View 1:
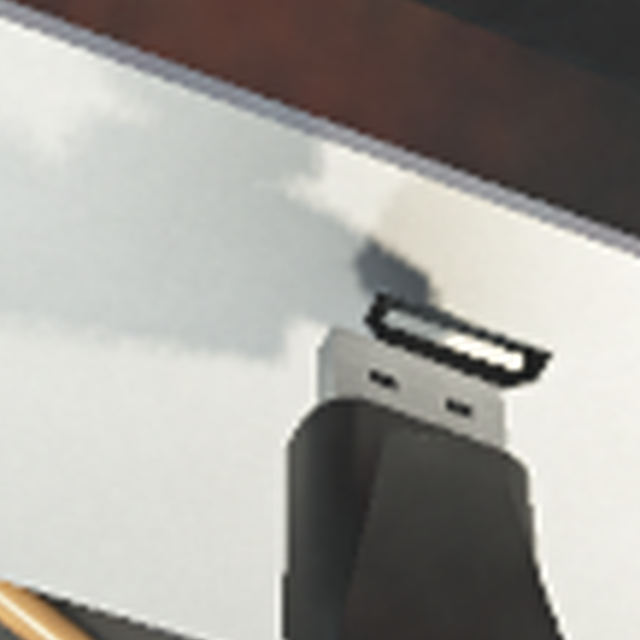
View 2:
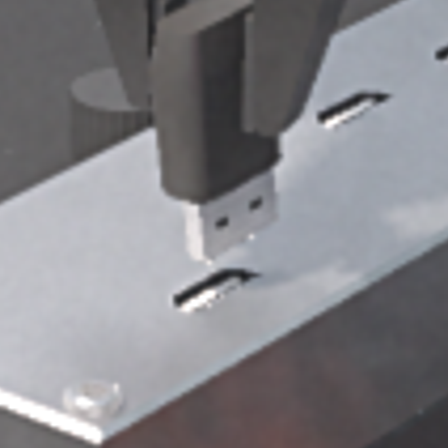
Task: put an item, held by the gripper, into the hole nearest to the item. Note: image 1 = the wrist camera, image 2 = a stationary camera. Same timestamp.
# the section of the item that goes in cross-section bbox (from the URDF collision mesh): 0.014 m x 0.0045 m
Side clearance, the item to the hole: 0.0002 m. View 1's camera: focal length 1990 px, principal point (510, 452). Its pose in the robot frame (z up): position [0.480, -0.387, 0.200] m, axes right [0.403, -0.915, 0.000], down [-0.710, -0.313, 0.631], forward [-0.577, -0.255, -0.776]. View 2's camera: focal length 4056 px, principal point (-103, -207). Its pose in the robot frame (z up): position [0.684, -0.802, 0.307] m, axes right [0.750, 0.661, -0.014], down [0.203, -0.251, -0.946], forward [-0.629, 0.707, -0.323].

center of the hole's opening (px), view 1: (454, 346)
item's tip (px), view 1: (405, 374)
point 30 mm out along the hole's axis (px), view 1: (443, 619)
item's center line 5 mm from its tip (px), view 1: (407, 421)
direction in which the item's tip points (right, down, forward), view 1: [-0.07, -0.70, 0.71]
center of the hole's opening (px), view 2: (211, 288)
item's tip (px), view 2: (229, 238)
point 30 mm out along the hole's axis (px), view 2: (214, 72)
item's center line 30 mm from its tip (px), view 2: (206, 27)
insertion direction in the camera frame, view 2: [0.01, 0.95, 0.32]
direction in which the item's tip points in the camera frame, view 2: [0.13, 0.93, 0.35]
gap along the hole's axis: 5.6 mm
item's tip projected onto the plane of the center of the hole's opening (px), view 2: (229, 278)
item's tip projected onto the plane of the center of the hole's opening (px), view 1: (408, 330)
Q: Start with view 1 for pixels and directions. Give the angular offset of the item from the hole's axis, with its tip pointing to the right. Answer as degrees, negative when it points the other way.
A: -4
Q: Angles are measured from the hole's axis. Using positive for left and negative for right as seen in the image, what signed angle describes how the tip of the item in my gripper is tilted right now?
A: 4°
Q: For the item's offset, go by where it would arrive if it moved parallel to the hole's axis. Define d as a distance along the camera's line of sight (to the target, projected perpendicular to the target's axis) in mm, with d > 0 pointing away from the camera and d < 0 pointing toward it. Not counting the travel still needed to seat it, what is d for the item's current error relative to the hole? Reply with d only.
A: -1.2
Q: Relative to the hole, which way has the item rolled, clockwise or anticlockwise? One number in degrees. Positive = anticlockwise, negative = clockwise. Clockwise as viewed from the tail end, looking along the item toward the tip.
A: -6
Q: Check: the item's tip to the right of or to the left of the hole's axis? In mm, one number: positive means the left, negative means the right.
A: 3.5
